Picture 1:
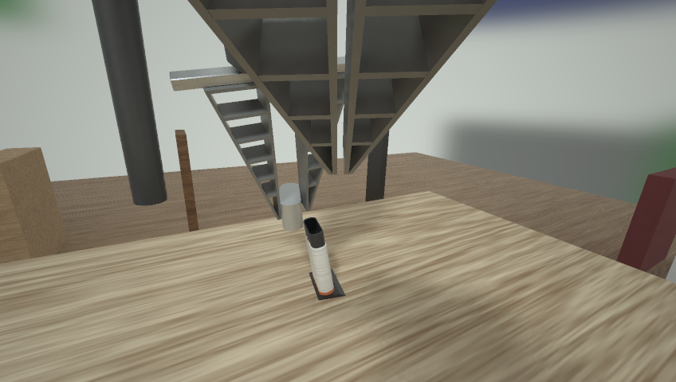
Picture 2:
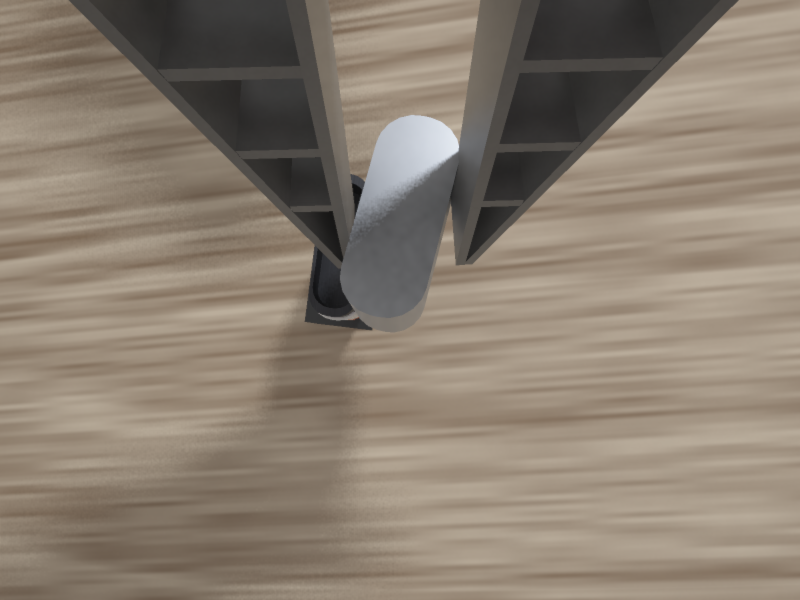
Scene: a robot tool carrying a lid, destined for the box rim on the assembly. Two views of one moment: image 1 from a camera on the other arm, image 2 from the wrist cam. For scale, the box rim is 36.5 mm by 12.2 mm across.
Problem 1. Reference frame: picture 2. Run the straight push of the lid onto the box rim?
No. Swing the lid's tail end 3° right and 8° down in the image, pivoting on its leading end. Roll it 7° counterclockwise, as seen from its tail end. Shift the lid 15.6 mm left and 1.7 mm up in the image. Then guide it straight on.
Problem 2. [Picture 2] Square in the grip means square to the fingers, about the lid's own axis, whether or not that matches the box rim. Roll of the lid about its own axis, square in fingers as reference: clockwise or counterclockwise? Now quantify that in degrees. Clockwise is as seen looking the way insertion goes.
Clockwise, 16°
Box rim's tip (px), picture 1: (312, 225)
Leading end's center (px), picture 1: (292, 217)
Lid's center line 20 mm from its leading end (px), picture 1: (290, 197)
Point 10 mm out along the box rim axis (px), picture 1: (310, 215)
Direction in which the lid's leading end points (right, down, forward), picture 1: [0.03, 0.89, 0.45]
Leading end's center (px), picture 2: (403, 246)
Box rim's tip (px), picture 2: (339, 244)
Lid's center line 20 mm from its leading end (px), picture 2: (401, 219)
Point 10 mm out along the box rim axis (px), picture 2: (336, 239)
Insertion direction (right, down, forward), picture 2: [-0.03, 0.03, 1.00]
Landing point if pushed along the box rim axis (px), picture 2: (401, 251)
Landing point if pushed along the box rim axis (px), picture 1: (295, 230)
